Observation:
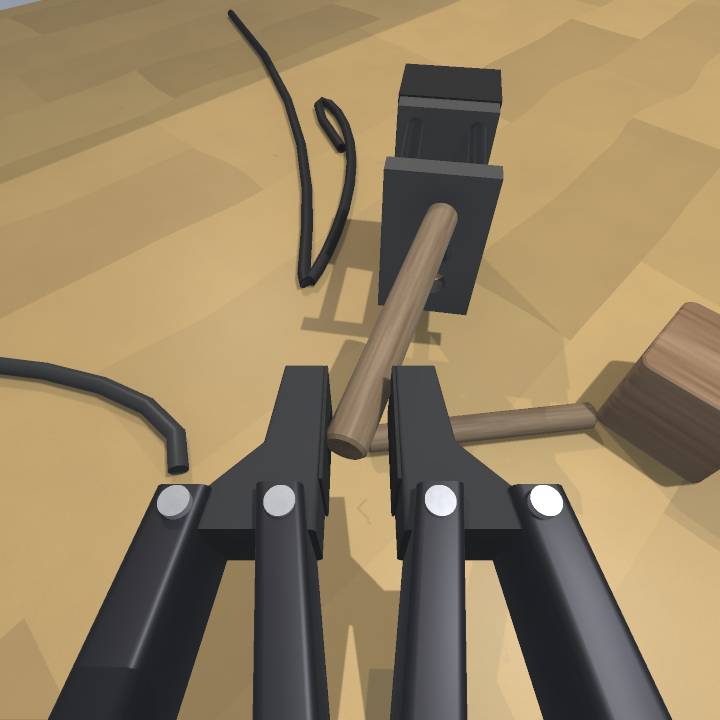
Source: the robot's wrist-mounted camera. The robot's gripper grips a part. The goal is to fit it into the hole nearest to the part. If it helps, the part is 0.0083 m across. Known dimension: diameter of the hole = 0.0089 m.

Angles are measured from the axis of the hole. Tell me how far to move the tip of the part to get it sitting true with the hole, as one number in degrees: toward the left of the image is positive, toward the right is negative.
11°

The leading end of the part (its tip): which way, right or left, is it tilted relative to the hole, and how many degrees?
Right, 11°

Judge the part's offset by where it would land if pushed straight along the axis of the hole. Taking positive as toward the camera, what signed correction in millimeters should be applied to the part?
-2.2 mm
